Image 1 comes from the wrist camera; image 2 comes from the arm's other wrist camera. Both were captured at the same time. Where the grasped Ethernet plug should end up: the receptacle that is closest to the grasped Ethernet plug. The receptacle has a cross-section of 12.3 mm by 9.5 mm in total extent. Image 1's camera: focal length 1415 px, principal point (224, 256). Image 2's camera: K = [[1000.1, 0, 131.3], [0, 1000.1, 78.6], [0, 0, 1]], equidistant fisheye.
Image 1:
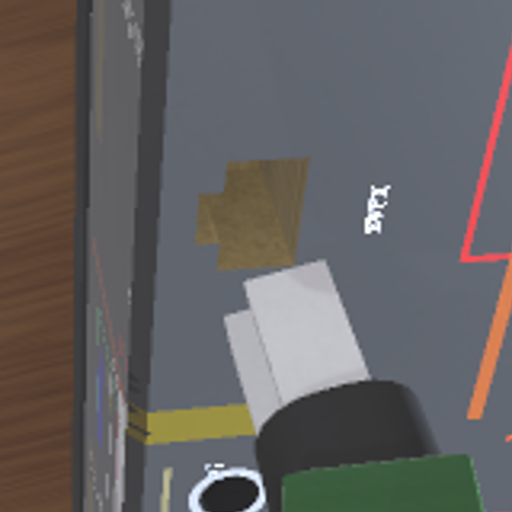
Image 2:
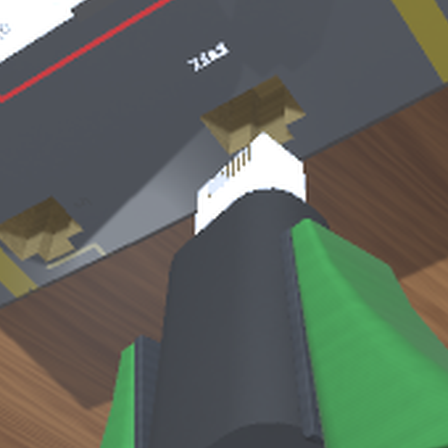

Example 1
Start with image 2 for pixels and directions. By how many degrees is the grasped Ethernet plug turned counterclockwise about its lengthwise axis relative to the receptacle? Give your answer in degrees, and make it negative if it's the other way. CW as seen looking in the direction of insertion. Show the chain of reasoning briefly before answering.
Across its leading end, its midline runs from (223, 156) to (276, 196)
Matched to the receptacle, that would run from (230, 151) to (269, 201)
So it's rolled about 14° counterclockwise
Answer: 14

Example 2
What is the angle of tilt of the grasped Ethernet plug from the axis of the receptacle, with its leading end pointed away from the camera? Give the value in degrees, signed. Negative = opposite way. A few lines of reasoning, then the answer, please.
If it were straight, the grasped Ethernet plug would be seen about 36° from end-on
It's seen about 34° from end-on
Its tail end leans 36 - 34 = 2° toward the camera, so its leading end points away from the camera
Answer: 2

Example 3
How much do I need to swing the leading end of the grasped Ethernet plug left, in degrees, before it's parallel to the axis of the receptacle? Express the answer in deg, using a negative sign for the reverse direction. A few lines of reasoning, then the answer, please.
Leading end at (250, 176)
30 mm back along its center line: (248, 345)
If it were straight, that would be at (240, 355)
The difference has a component of 7.5 px right
At about 10.16 px/mm, that's 7.5 / 10.16 = 0.7 mm
Its tail end leans asin(0.7 / 30) = 1° that way, so its leading end points left
Answer: -1
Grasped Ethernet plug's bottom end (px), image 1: (292, 316)
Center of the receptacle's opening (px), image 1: (262, 215)
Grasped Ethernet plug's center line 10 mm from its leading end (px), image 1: (324, 409)
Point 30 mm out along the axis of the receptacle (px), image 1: (348, 472)
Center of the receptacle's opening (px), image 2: (252, 115)
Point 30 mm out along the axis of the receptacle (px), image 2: (244, 265)
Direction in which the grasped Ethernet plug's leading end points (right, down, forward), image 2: [0.10, -0.47, 0.88]
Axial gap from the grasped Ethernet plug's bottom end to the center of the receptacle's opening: 13.3 mm
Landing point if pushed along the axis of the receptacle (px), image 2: (253, 117)
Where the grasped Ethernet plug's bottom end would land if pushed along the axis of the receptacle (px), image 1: (258, 215)
